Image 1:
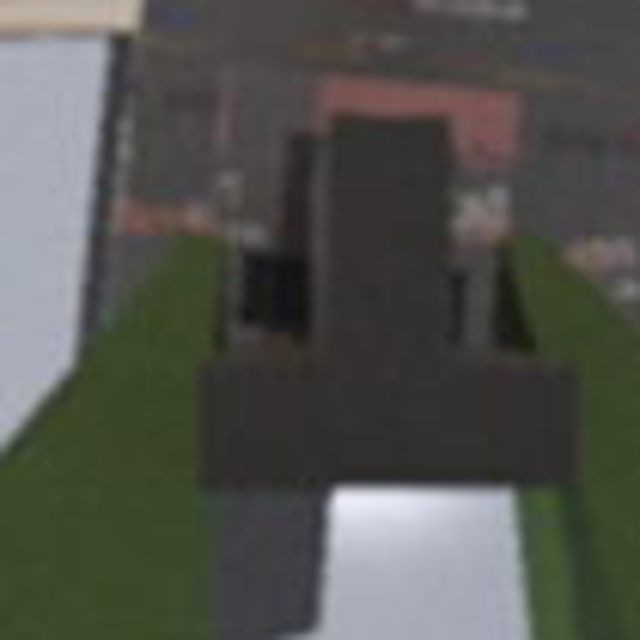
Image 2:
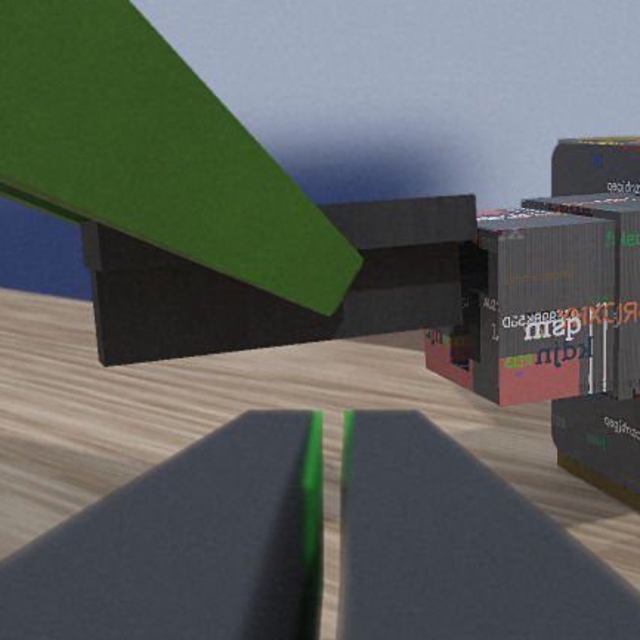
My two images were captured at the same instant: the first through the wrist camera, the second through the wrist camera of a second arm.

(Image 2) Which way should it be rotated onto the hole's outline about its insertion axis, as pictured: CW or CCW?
CW
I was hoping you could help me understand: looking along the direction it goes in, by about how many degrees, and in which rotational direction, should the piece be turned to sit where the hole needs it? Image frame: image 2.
6° clockwise
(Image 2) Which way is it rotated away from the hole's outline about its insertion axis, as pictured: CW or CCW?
CCW
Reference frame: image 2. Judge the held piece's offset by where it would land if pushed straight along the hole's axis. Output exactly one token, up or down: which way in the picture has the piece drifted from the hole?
up
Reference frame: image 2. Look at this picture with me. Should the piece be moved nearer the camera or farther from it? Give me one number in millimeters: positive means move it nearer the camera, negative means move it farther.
-2.4 mm
